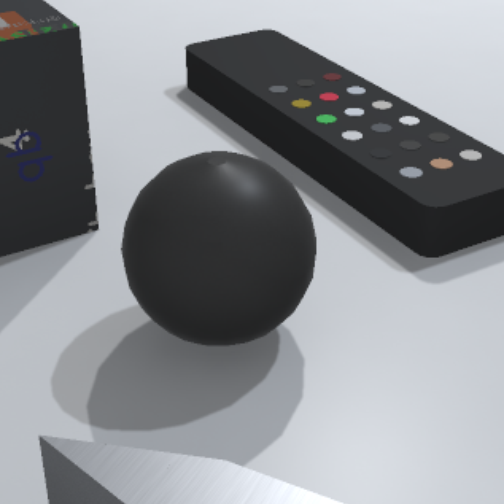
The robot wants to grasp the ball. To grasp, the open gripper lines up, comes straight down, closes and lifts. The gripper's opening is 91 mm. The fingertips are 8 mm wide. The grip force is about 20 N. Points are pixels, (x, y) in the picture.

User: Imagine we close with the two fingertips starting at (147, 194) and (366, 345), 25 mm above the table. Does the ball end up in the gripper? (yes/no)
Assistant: yes
